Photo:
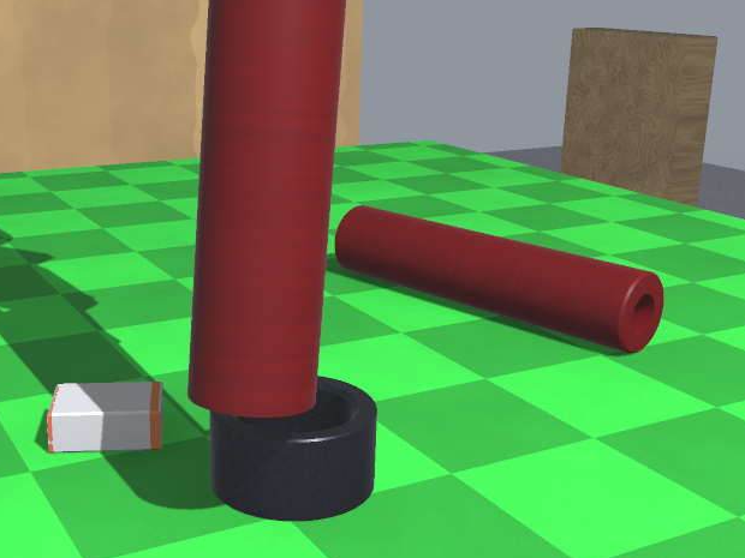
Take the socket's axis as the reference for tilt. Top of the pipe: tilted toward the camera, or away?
Away
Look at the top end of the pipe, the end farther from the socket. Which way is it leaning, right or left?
Right
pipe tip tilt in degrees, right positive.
-3.4
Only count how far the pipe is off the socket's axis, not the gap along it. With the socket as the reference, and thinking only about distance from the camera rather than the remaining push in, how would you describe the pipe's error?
Closer to the camera than the target
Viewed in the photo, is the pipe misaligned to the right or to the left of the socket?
Left
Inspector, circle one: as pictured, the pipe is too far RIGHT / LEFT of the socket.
Left
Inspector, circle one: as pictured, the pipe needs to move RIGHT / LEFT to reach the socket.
Right
